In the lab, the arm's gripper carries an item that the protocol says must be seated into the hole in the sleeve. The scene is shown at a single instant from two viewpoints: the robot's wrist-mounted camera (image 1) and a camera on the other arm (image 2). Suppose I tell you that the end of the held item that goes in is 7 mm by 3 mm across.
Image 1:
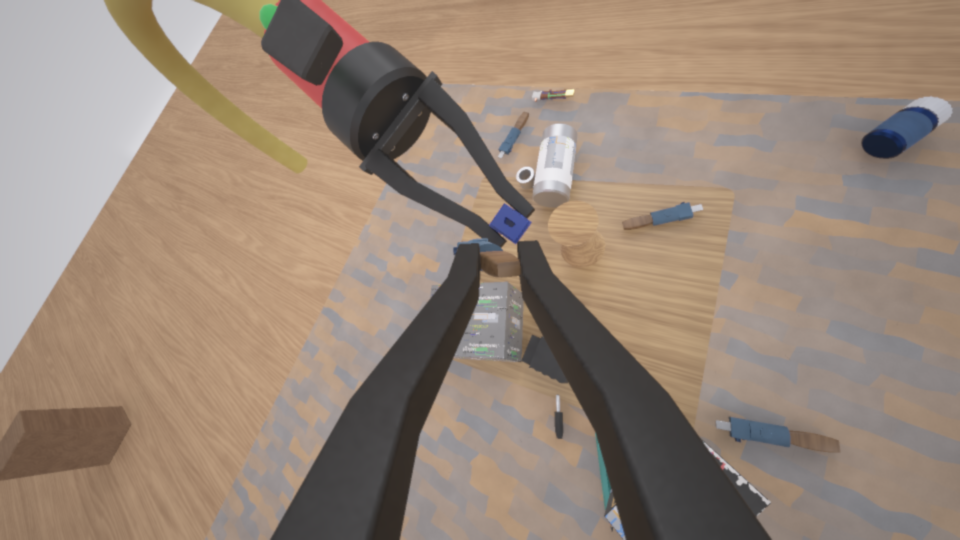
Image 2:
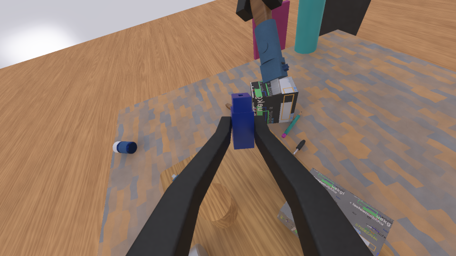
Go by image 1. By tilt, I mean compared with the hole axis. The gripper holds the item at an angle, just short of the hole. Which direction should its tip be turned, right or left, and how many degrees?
Right, 21 degrees
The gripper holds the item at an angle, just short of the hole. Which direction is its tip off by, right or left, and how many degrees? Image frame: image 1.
Left, 21 degrees
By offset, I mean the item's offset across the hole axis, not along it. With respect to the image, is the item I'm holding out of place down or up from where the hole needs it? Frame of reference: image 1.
down
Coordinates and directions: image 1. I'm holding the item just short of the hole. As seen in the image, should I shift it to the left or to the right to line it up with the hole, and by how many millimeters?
To the right, 25.2 mm
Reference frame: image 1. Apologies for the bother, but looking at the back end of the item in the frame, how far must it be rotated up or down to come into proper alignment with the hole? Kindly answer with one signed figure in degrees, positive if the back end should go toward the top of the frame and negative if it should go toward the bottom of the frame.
+5°
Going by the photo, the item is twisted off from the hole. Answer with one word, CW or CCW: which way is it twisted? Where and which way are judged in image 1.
CCW
